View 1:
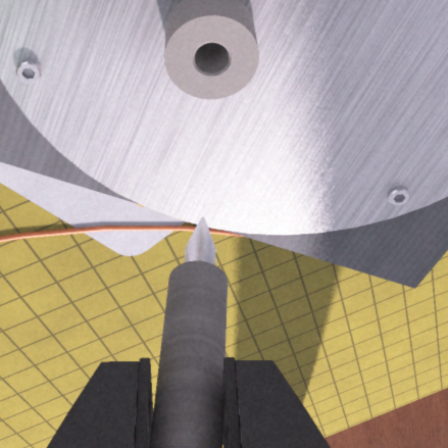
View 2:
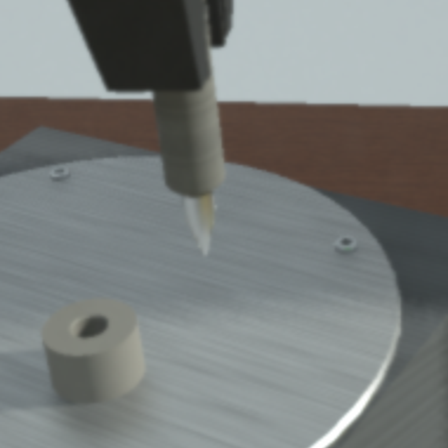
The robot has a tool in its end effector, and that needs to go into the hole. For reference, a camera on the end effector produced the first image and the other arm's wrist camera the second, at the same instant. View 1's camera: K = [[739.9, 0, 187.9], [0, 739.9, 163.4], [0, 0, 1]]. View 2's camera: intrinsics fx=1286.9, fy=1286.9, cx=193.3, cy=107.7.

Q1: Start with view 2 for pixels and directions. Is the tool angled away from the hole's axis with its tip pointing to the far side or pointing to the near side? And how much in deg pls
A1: 4.6 deg to the far side

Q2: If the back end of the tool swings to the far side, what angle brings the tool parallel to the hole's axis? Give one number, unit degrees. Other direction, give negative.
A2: 4.6

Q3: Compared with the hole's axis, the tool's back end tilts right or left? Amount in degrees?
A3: 0.2 deg right

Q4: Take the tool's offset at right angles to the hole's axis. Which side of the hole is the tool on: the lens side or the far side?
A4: the lens side
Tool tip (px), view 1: [203, 218]
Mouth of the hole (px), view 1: [211, 59]
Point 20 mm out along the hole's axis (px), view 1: [215, 113]
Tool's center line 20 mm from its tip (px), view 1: [197, 293]
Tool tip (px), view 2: [204, 254]
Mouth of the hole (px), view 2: [89, 326]
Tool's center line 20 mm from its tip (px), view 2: [193, 163]
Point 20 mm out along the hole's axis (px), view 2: [72, 239]
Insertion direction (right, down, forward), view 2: [0.12, 0.89, 0.43]
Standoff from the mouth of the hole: 18.5 mm
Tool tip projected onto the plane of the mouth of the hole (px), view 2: [216, 336]
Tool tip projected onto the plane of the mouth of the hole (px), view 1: [201, 163]

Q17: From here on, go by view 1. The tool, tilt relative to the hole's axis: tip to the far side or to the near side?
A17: Near side

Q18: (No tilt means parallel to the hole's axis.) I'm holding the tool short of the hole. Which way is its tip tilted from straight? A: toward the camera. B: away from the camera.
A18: A
